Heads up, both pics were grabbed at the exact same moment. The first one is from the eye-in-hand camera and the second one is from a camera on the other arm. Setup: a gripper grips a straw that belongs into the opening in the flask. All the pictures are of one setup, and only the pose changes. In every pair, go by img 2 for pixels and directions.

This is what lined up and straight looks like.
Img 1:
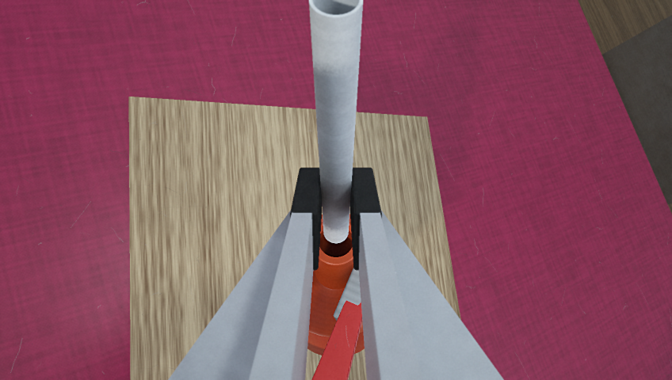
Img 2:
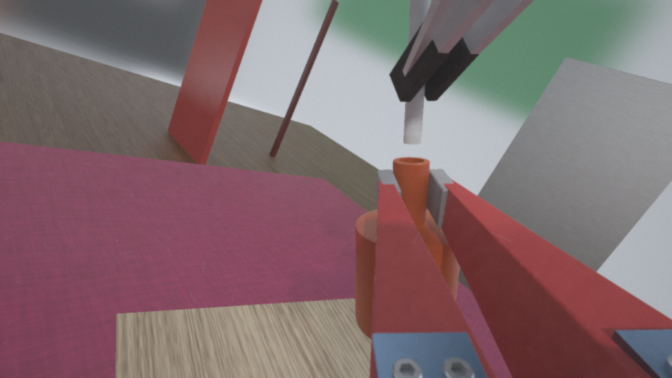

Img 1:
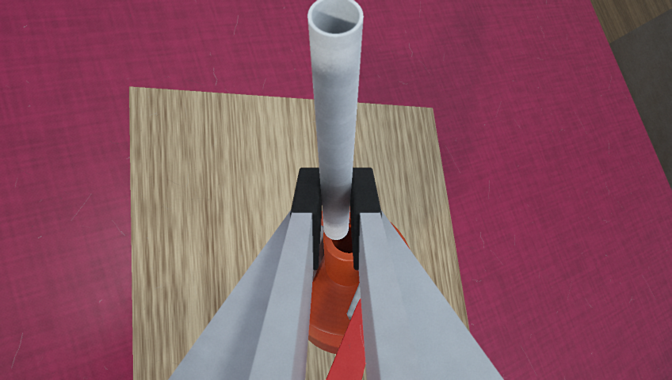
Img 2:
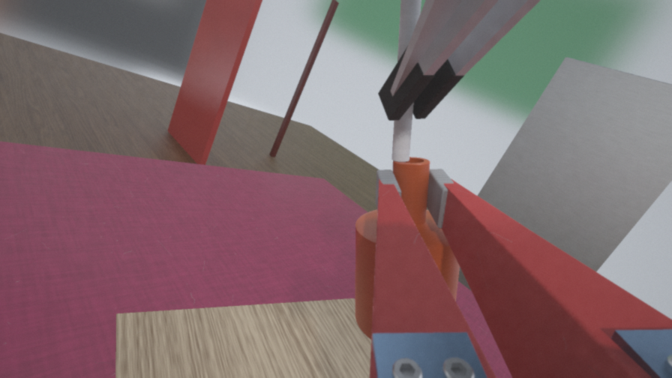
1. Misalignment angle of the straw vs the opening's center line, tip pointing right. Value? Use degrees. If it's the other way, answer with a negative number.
-1
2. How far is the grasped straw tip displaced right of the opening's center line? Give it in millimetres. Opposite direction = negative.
-5
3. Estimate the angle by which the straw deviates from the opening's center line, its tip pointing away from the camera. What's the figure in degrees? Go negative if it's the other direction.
2
